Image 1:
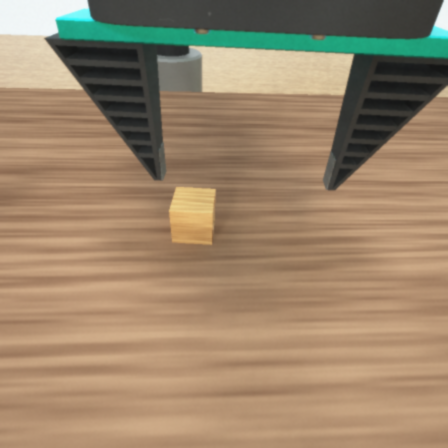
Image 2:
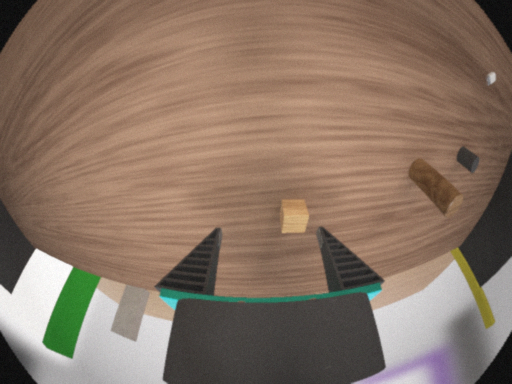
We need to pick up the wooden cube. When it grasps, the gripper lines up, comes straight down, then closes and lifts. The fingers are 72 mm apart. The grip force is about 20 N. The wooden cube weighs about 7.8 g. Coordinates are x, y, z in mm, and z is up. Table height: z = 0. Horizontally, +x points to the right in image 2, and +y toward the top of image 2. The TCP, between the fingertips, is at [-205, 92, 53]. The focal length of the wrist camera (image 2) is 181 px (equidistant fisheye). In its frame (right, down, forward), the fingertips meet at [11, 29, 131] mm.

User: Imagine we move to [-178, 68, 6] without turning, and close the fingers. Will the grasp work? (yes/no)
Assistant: yes

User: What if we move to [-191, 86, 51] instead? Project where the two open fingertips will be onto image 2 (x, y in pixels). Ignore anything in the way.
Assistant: [241, 234] and [330, 232]

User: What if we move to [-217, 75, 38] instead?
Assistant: [213, 230] and [295, 231]

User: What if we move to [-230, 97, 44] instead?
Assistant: [191, 216] and [283, 217]

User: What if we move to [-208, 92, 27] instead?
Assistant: [222, 208] and [306, 208]
